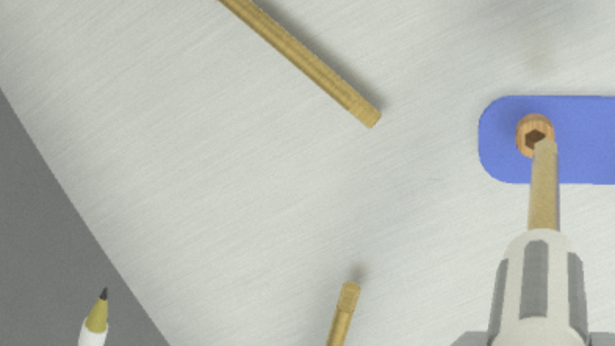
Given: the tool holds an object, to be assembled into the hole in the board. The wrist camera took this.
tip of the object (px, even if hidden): (545, 149)
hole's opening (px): (535, 140)
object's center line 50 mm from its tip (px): (543, 219)
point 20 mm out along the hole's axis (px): (535, 159)
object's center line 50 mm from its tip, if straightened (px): (550, 220)
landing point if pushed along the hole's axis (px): (543, 109)

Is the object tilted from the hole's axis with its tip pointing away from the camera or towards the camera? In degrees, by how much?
0 degrees

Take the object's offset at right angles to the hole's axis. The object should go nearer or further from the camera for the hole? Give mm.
Further, 10.3 mm.

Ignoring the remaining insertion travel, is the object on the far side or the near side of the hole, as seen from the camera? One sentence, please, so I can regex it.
It is on the near side.

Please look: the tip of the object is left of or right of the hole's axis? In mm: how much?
right, 3.1 mm

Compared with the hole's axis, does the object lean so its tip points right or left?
right

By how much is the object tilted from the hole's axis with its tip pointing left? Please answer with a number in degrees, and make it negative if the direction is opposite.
-2
